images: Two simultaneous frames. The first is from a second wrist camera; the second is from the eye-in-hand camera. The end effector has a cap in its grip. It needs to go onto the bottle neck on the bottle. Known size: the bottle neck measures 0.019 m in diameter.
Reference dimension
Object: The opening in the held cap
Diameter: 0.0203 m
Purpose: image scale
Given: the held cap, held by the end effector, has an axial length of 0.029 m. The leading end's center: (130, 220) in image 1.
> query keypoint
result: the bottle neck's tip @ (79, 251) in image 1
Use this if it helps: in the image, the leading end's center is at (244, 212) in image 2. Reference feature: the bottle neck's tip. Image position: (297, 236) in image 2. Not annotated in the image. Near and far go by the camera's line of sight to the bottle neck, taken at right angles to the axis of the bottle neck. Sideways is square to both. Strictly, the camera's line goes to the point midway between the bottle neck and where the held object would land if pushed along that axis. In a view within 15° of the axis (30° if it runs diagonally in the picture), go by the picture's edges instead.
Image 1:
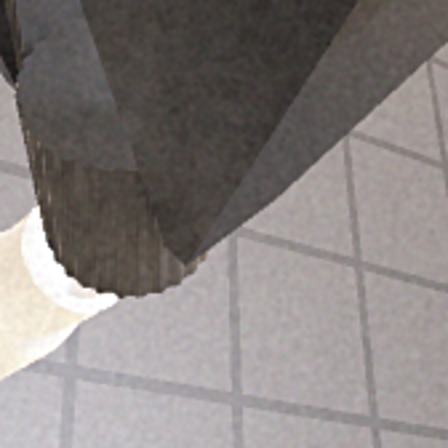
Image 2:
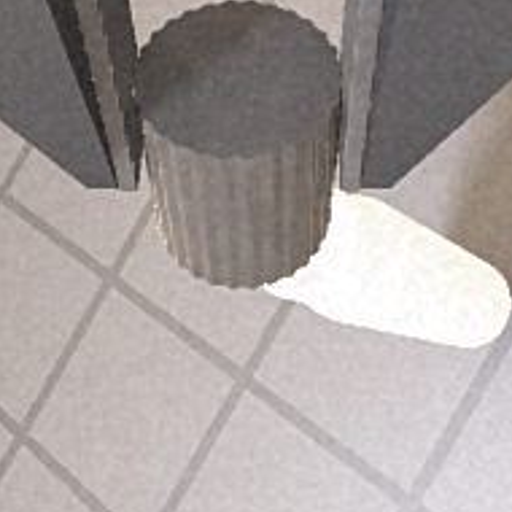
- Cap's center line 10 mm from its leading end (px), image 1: (128, 179)
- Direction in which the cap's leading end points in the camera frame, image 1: [0.00, 0.60, 0.80]
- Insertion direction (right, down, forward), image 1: [-0.53, 0.41, 0.74]
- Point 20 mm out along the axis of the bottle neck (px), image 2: (237, 213)
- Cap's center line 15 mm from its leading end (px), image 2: (241, 147)
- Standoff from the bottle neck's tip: 16.4 mm
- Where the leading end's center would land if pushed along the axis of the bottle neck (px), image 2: (292, 231)
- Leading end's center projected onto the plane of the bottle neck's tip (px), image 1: (77, 257)
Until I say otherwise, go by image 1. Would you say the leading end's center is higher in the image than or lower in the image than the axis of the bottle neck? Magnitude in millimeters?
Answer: 0.6 mm lower
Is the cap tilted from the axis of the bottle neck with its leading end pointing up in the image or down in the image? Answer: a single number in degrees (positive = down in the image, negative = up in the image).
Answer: 27.3
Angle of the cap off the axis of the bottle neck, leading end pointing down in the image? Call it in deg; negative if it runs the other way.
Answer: 27.3
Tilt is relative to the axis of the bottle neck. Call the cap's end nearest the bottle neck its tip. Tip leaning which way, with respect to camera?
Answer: Away from the camera.
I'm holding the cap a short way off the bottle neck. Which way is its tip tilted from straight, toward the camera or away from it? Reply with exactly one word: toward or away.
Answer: away
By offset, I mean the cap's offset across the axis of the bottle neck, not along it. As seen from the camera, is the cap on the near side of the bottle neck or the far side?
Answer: near
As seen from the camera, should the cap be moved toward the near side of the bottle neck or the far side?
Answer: far
